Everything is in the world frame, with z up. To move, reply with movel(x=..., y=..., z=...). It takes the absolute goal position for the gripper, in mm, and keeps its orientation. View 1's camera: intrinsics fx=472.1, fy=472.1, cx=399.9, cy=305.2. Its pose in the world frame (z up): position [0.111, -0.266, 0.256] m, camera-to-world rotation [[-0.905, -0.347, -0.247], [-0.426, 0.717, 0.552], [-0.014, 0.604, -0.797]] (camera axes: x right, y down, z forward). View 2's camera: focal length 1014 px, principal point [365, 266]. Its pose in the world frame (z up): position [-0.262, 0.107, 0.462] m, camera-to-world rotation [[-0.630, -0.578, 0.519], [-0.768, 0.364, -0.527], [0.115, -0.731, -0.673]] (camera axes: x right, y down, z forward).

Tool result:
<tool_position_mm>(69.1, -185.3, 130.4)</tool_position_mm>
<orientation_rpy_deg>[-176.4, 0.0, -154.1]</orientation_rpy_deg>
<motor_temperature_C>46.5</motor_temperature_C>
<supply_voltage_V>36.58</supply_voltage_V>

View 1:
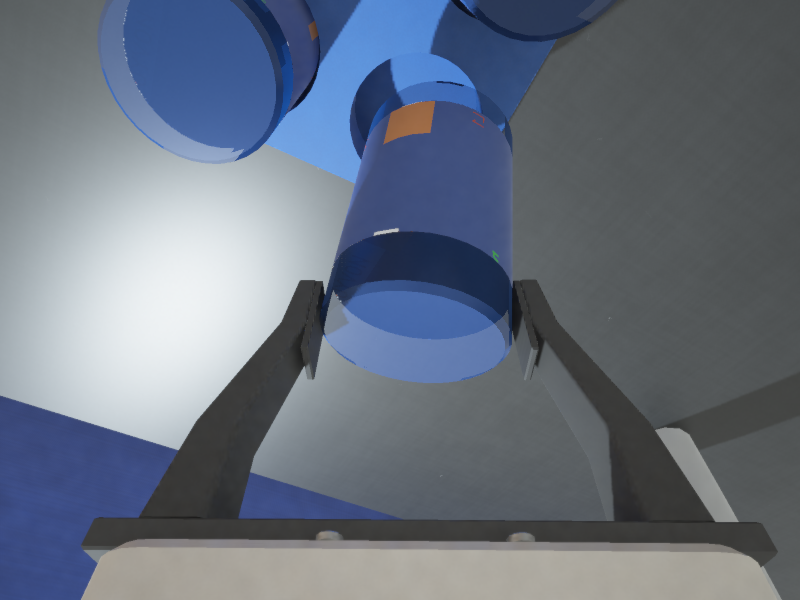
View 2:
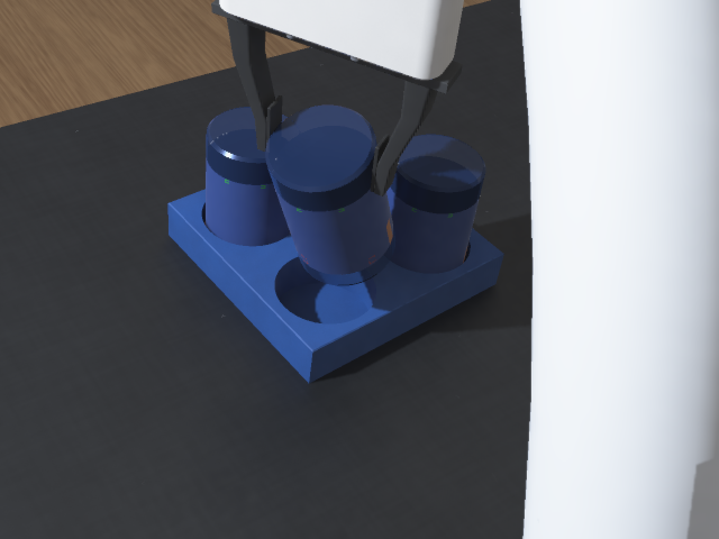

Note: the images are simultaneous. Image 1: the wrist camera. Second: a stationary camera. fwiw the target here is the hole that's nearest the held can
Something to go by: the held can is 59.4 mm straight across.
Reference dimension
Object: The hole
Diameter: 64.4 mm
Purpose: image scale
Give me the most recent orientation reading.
[-176.4, 0.0, -154.1]
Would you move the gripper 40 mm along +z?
movel(x=69.1, y=-185.3, z=170.4)
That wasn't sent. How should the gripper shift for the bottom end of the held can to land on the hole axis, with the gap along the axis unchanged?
movel(x=76.2, y=-178.4, z=130.4)
